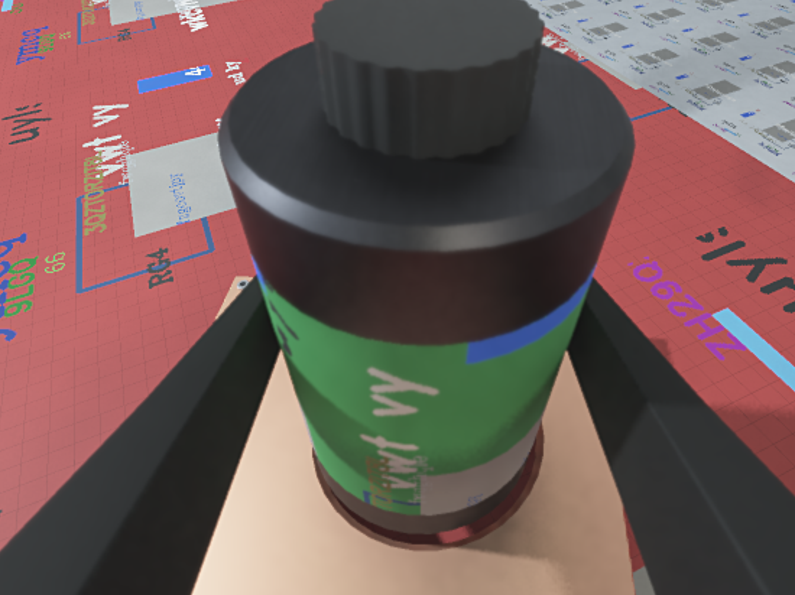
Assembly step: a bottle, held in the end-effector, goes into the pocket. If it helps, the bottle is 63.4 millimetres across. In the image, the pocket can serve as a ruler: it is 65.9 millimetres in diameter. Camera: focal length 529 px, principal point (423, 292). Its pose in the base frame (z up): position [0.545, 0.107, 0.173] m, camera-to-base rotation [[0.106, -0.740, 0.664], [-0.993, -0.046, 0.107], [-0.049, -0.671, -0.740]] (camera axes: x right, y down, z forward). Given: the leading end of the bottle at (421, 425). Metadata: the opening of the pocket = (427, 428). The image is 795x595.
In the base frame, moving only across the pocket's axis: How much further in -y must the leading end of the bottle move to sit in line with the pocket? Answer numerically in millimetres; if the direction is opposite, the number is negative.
1
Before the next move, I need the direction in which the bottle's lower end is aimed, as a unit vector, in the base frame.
[-0.01, 0.06, -1.00]
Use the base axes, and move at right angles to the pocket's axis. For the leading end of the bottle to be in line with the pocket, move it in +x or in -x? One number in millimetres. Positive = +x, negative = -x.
1
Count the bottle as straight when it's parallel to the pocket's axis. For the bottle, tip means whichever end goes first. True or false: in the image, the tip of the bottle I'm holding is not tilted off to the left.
False
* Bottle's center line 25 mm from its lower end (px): (422, 378)
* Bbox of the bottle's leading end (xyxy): [322, 344, 521, 528]
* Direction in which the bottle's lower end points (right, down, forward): [-0.01, 0.67, 0.74]
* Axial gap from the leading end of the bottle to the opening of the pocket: 4 mm
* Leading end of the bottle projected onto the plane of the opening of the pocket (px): (422, 430)
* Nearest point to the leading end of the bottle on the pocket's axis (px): (426, 422)
